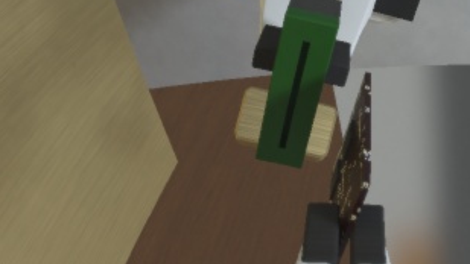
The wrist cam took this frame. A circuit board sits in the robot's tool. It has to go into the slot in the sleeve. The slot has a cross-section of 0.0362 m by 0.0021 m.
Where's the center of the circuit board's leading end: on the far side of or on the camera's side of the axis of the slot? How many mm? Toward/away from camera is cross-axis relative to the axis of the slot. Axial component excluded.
Far side, 3 mm

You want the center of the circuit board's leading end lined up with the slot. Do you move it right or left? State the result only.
Left

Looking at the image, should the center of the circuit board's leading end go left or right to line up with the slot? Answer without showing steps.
Left

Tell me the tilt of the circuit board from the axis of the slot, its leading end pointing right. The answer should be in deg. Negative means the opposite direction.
0

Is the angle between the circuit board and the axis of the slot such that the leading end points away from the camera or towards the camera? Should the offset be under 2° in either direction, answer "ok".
Towards

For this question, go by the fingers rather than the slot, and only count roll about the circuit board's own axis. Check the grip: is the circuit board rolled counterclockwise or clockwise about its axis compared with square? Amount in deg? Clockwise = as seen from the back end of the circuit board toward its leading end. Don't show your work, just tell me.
Clockwise, 13°

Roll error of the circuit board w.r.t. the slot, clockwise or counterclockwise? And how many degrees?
Clockwise, 1°

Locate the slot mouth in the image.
[293, 97]

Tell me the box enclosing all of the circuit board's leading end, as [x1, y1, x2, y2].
[332, 71, 371, 169]

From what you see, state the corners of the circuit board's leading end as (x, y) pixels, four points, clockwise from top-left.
[365, 71], [371, 72], [338, 169], [332, 168]

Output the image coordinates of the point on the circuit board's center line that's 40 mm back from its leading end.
[345, 224]

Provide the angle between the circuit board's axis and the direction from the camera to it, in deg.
36°

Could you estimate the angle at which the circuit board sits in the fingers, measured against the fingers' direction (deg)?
7°

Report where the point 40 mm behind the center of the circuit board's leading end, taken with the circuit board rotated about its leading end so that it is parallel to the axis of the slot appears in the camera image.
[347, 213]

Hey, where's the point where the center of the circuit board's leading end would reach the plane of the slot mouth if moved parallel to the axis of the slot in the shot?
[351, 114]
